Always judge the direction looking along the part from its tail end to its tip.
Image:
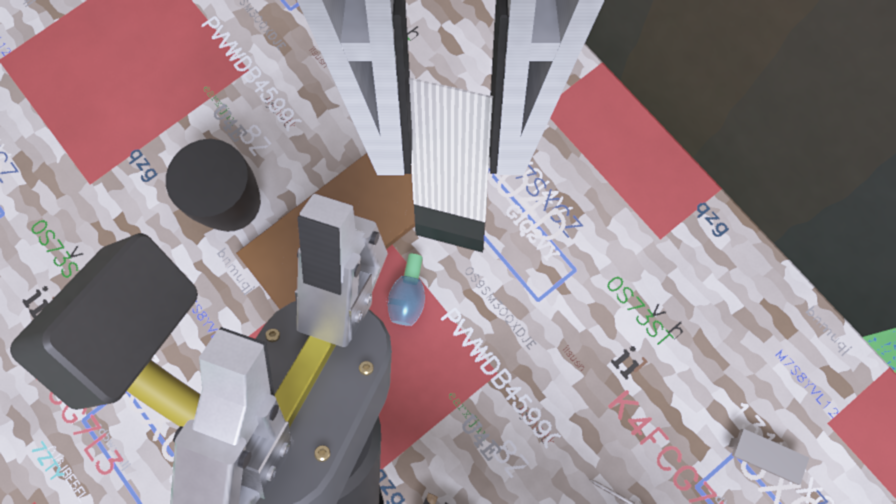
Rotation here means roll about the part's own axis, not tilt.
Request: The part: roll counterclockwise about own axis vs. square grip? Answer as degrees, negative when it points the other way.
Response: -18.0
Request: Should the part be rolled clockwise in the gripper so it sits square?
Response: No
